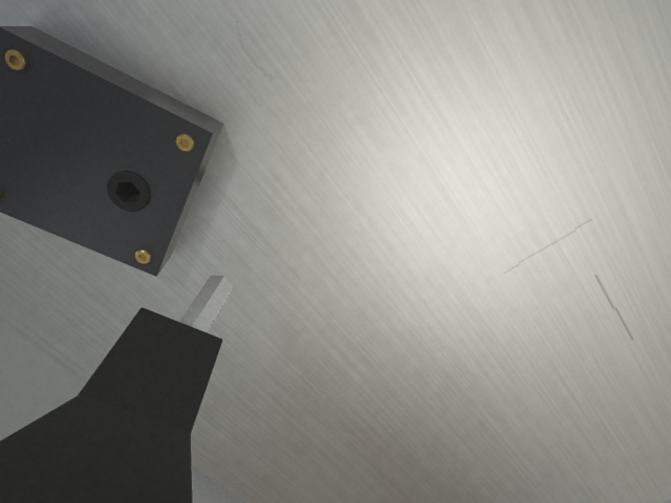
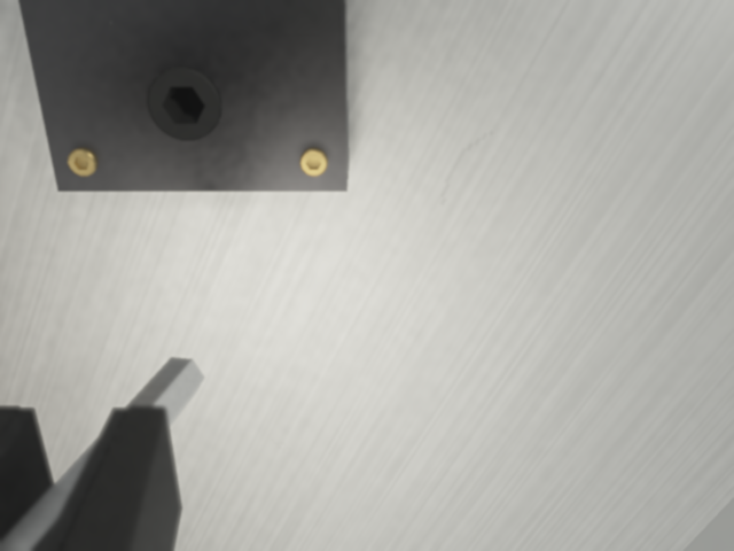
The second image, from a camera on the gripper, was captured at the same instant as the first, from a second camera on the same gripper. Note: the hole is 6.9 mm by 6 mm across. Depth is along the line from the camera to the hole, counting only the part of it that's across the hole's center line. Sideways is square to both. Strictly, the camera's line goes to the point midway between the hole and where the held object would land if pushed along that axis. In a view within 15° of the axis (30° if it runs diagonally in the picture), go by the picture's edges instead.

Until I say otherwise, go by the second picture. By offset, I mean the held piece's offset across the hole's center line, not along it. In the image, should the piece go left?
Yes

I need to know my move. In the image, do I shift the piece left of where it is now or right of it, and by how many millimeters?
Left of it, 19.5 mm

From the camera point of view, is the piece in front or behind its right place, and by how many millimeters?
Behind, 26.8 mm

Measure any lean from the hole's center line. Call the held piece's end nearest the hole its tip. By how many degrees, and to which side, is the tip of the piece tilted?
12° to the right
